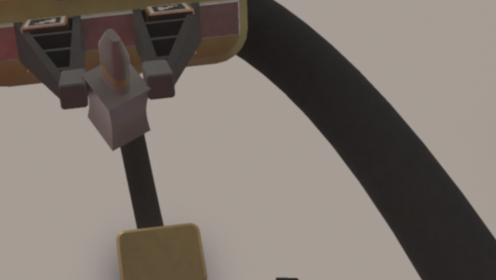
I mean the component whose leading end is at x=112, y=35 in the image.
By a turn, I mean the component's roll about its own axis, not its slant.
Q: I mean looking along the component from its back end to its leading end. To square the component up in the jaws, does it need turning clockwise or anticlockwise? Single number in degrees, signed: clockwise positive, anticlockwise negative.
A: -26

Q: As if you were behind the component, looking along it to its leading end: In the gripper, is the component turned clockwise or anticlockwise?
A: clockwise
